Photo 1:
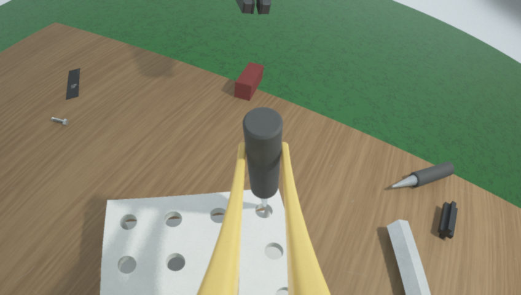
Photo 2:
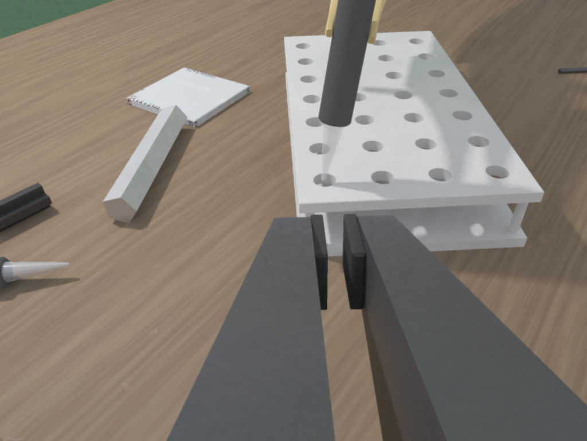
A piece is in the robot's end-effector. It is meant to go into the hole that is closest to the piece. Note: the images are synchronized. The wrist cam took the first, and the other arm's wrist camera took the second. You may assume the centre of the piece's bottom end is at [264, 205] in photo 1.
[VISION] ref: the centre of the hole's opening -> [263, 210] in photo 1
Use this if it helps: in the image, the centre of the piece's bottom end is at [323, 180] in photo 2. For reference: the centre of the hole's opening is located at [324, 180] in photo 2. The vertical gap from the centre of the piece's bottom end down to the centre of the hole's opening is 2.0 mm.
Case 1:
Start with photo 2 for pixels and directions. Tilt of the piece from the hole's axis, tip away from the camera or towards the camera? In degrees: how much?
towards, 12 degrees

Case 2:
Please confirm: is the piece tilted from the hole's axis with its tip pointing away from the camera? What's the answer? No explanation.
no

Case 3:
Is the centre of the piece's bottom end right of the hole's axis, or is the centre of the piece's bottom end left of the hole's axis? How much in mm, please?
left, 1 mm

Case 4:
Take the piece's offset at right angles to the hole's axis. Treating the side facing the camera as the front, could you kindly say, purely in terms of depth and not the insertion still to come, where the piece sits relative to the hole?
In front of it

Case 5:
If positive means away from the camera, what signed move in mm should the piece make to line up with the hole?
+3 mm

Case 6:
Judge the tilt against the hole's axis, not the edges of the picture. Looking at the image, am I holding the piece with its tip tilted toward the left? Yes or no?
Yes

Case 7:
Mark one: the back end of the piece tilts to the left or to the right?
right
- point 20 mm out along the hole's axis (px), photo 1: [267, 192]
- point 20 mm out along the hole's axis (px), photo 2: [325, 146]
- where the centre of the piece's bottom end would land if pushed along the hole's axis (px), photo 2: [323, 183]
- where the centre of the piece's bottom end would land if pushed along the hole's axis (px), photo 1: [264, 207]

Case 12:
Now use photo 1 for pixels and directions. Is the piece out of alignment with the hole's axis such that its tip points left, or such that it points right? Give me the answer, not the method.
right

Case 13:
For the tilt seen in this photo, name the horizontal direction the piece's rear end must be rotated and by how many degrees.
Right, 5°
